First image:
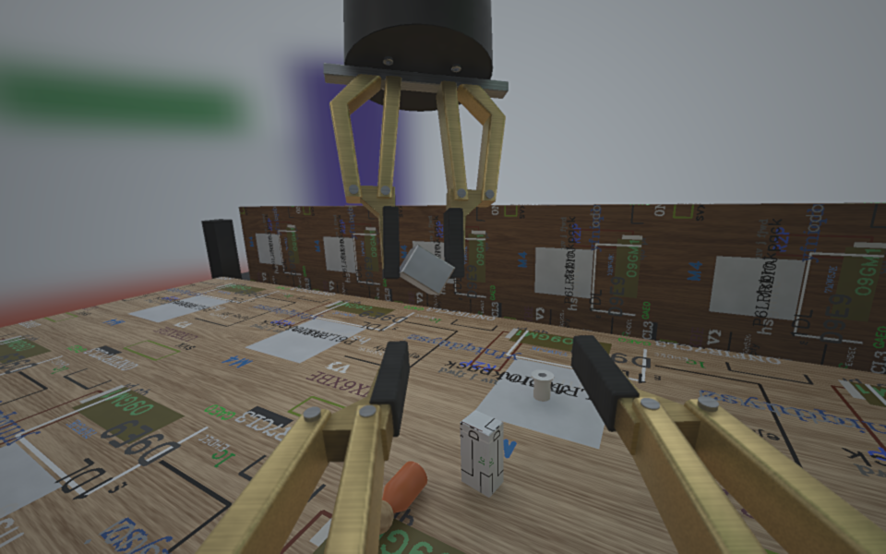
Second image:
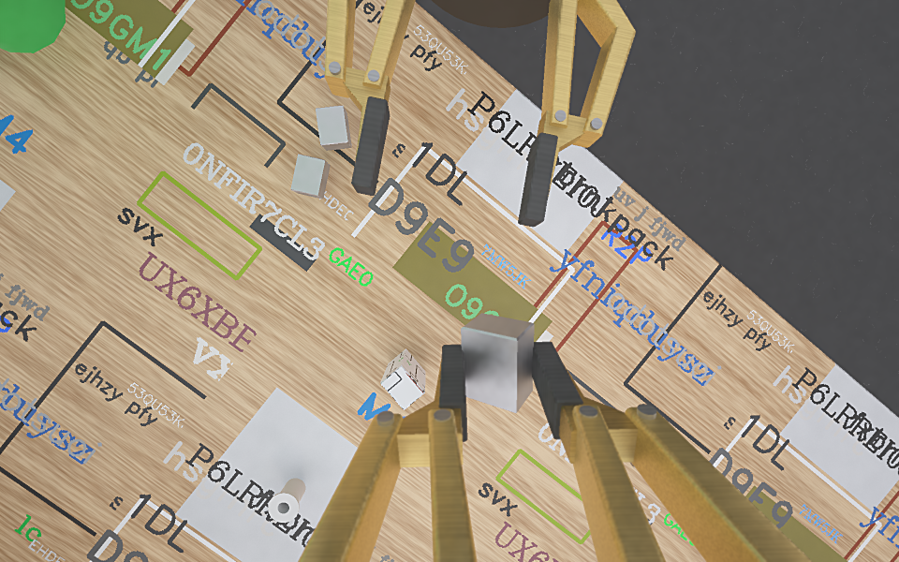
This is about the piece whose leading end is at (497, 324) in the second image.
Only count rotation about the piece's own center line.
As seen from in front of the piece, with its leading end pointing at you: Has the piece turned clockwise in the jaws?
yes
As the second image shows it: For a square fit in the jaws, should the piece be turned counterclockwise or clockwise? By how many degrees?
counterclockwise, 32°
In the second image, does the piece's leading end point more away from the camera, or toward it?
toward
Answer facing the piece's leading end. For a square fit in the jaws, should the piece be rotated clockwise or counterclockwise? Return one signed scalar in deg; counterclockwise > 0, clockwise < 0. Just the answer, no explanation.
32
